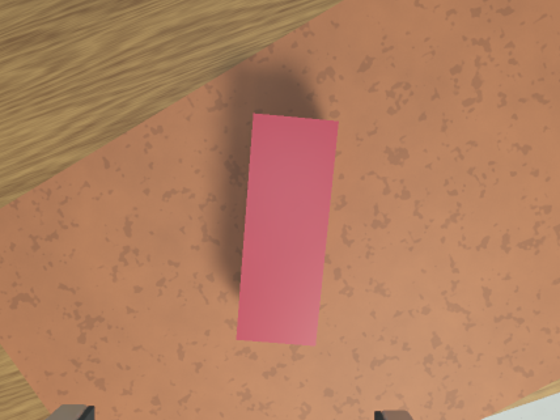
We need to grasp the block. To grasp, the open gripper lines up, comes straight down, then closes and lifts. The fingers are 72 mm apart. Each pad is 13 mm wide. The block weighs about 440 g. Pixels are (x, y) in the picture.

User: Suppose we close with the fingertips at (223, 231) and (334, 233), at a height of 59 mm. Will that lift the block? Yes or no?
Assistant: Yes
